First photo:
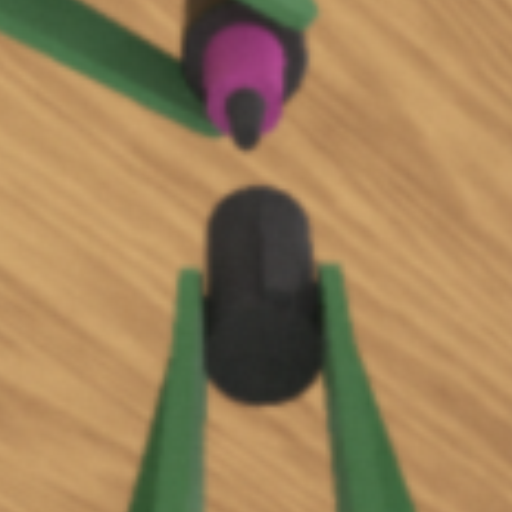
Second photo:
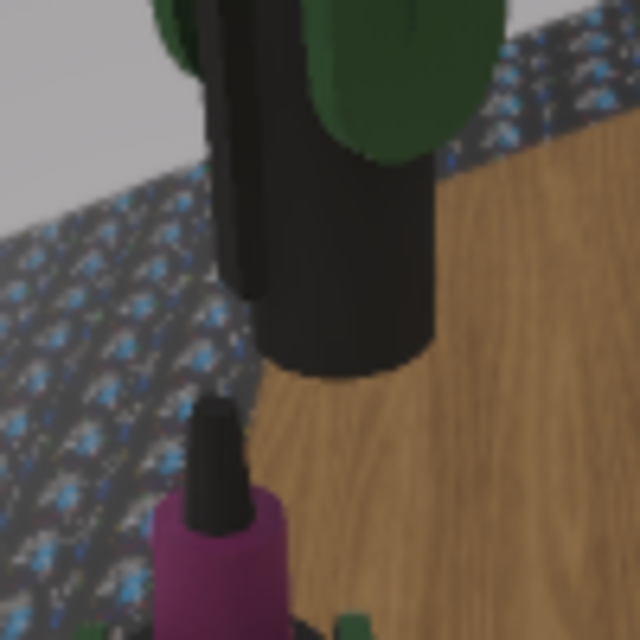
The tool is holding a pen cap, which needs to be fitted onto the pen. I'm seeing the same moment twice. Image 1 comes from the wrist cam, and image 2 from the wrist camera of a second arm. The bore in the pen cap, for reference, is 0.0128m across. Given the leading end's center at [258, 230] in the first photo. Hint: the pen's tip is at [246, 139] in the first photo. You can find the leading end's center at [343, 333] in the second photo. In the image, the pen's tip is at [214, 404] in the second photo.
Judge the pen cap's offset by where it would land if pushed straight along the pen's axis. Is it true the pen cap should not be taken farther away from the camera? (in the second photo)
Yes
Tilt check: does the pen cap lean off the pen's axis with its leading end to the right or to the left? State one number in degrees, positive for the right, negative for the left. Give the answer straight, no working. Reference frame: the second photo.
2
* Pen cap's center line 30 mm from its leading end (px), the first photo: [263, 347]
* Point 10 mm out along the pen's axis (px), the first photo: [247, 175]
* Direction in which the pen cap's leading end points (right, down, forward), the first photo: [-0.05, -0.52, 0.85]
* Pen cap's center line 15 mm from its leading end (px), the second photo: [337, 161]
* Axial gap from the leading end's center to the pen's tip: 0.5 mm
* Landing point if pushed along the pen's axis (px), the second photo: [343, 339]
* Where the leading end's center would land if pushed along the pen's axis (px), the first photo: [258, 228]
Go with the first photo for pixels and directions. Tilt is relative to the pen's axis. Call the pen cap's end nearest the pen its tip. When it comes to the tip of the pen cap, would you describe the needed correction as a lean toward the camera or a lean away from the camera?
Toward
